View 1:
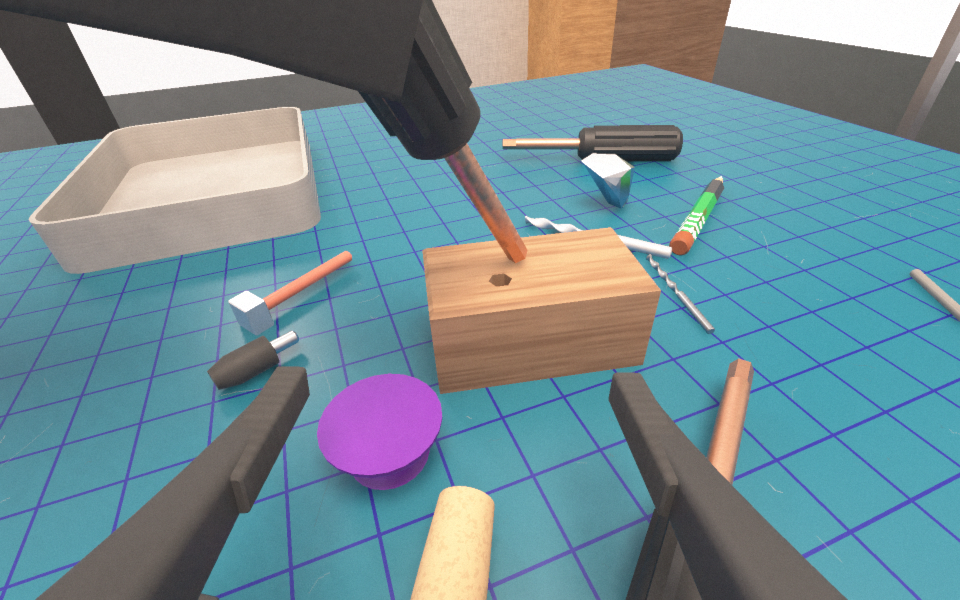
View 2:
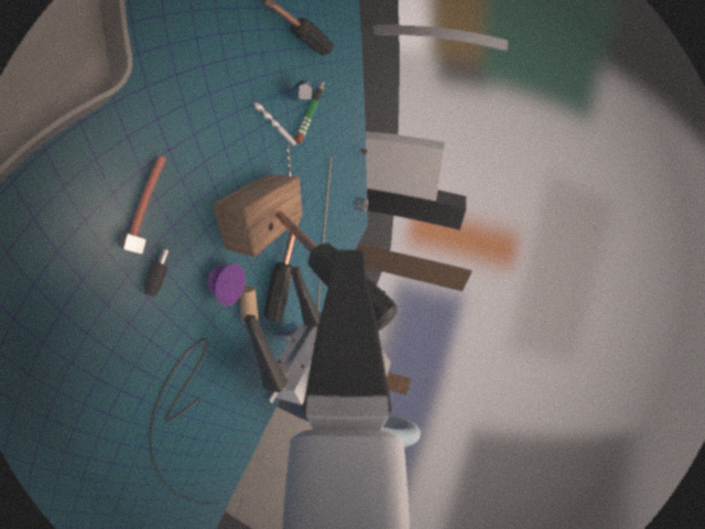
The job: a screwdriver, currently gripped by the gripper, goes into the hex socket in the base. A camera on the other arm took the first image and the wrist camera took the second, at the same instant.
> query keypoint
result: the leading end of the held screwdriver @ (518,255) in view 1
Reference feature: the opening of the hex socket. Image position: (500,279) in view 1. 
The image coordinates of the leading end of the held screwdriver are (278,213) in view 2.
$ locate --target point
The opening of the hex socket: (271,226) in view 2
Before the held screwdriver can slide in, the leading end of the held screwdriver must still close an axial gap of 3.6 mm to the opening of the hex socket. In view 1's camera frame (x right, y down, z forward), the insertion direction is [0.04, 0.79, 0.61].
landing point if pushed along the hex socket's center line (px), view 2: (275,213)
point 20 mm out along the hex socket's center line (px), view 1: (499,228)

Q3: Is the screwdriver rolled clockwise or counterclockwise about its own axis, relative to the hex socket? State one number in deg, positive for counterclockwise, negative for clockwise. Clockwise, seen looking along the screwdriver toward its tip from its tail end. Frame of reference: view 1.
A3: 0
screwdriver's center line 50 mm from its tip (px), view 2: (313,249)
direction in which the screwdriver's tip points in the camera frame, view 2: [-0.67, -0.62, 0.41]

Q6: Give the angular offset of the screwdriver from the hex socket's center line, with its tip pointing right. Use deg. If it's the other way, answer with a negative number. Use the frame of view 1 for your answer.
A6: +21

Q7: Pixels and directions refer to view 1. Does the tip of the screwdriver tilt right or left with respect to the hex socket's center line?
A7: right

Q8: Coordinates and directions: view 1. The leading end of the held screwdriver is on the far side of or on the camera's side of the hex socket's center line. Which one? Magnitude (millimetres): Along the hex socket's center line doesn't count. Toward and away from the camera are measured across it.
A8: far side, 10.2 mm

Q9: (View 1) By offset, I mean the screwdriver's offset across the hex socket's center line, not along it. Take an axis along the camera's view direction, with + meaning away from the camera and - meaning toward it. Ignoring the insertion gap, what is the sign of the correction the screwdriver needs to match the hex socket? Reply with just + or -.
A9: -
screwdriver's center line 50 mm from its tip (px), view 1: (455,150)
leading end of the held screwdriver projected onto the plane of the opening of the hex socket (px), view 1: (518,263)

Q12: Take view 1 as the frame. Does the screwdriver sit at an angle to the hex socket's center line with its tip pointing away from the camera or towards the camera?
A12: away

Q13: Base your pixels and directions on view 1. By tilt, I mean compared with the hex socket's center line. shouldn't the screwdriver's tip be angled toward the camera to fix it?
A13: yes
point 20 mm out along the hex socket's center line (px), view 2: (290,230)

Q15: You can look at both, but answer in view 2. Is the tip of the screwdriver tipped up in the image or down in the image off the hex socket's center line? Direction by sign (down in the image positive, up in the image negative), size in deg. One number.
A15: -25
